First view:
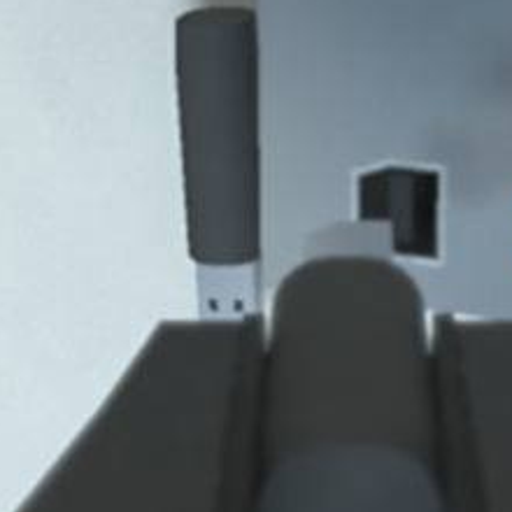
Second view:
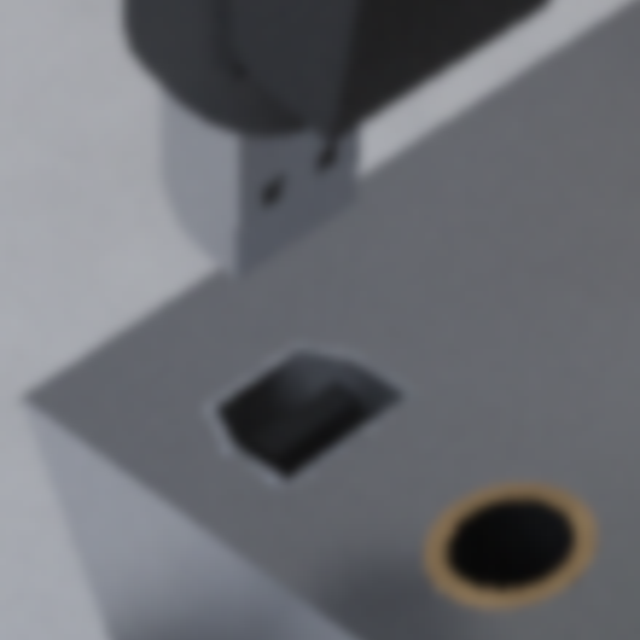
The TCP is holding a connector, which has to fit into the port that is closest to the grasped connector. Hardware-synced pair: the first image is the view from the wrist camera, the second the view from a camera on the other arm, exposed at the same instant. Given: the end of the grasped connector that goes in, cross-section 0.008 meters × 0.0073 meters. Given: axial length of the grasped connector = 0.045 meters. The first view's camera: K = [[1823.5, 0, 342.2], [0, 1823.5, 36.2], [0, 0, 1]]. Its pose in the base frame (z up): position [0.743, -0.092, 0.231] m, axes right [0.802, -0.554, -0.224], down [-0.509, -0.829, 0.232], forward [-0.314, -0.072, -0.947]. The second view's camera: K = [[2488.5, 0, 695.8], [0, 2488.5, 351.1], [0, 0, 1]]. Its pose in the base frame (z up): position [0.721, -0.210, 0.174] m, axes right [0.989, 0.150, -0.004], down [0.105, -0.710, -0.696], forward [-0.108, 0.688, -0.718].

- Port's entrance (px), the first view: [397, 210]
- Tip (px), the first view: [347, 264]
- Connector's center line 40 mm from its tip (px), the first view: [349, 484]
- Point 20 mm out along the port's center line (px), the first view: [322, 285]
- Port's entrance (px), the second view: [302, 407]
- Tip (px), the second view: [249, 200]
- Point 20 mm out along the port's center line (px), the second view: [223, 114]
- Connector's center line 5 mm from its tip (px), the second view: [251, 138]
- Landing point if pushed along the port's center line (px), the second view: [305, 410]
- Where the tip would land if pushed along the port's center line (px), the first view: [401, 211]

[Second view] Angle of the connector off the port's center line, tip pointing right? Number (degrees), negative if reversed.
-10

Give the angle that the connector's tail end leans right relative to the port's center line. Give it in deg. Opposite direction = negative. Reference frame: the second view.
10

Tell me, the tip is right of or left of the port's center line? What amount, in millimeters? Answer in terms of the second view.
Right, 0.2 mm

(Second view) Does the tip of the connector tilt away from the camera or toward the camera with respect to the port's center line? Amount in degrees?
Away, 17 degrees

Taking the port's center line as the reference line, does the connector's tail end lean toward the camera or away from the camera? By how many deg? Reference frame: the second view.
Toward, 17 degrees
